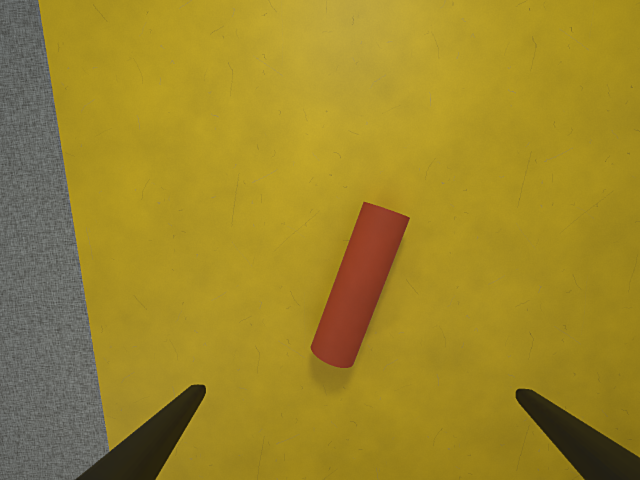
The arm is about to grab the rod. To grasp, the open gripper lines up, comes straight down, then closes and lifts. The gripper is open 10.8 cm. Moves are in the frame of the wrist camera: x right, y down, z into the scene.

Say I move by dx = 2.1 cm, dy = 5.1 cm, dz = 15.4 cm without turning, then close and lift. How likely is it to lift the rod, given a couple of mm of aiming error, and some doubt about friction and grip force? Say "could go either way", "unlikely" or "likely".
unlikely

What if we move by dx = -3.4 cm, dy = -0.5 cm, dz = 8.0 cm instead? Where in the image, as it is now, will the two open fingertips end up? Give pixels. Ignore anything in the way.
(197, 318) and (375, 320)

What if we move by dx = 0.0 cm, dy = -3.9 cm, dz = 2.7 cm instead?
(227, 271) and (476, 272)
